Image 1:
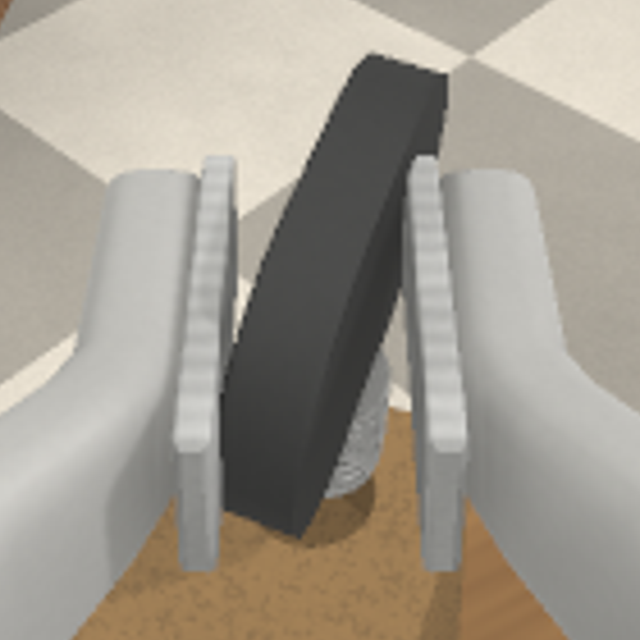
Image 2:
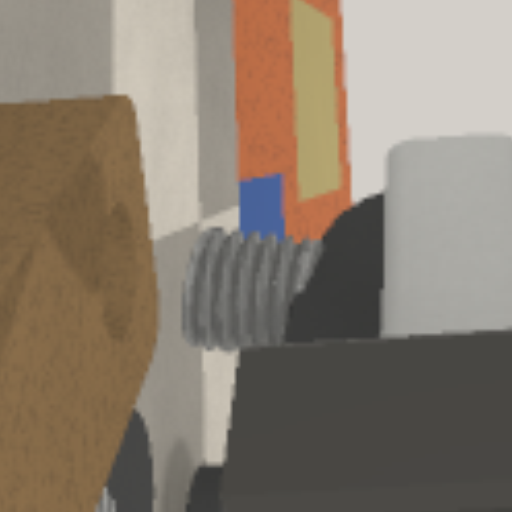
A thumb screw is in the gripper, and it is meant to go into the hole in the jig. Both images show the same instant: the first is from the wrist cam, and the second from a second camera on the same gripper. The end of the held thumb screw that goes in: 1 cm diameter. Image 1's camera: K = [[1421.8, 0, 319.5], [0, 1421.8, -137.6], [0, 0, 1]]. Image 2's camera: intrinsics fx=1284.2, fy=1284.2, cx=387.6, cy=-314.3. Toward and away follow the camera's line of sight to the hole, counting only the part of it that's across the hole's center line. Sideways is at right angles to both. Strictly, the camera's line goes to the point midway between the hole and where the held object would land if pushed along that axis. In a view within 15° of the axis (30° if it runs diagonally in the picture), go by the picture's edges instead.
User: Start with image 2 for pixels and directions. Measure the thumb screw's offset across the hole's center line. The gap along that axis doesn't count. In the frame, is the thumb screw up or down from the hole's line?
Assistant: It's down from the line in the frame.
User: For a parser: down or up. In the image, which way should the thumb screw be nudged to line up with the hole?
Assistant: up
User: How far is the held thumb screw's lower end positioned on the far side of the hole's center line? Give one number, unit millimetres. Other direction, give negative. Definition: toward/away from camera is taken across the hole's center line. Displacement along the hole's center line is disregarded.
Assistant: -0.1
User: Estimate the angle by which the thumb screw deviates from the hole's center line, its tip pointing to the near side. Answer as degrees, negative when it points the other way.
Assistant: -4
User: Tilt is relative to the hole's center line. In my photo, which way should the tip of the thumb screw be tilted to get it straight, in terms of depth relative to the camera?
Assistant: Toward the camera
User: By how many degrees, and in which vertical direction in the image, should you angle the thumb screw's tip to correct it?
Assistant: 10° down
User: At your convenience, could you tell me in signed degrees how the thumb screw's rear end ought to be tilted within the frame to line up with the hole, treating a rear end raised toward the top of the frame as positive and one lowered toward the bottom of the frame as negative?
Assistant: +10°
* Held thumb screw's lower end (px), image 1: (321, 443)
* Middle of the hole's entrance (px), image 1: (310, 489)
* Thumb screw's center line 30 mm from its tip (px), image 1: (348, 208)
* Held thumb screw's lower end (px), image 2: (199, 285)
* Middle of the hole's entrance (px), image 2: (119, 270)
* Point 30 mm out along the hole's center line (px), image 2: (457, 247)
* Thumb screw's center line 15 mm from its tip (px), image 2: (367, 307)
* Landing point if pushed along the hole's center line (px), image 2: (118, 291)
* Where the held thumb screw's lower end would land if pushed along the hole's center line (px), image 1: (321, 502)
